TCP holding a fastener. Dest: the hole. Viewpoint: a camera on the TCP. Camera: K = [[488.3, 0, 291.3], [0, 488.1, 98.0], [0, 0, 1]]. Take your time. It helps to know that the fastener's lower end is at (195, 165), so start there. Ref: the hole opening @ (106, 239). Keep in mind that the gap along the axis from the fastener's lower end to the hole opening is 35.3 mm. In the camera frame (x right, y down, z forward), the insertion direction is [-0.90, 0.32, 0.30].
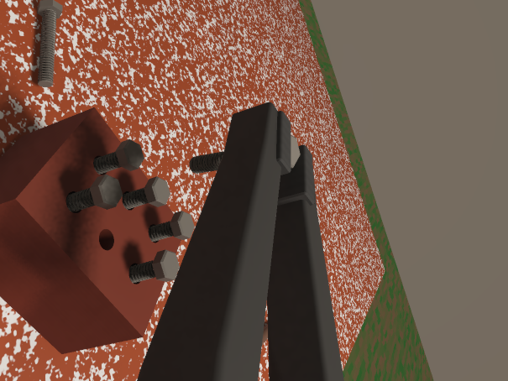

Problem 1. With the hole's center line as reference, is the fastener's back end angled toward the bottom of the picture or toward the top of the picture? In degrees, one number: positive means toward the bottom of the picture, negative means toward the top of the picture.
7

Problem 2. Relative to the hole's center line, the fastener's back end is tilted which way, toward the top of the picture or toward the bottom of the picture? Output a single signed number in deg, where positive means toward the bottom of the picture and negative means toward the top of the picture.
7

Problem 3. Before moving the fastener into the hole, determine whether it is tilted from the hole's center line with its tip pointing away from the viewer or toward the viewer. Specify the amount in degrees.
19° away
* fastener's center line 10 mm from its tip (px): (215, 161)
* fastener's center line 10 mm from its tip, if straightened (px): (220, 156)
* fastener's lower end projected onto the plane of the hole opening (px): (112, 192)
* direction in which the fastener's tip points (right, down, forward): [-0.78, 0.19, 0.60]

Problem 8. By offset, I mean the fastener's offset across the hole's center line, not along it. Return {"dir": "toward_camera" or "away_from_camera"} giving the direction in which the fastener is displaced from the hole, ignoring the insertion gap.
{"dir": "away_from_camera"}

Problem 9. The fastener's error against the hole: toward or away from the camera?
Away
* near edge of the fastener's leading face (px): (189, 166)
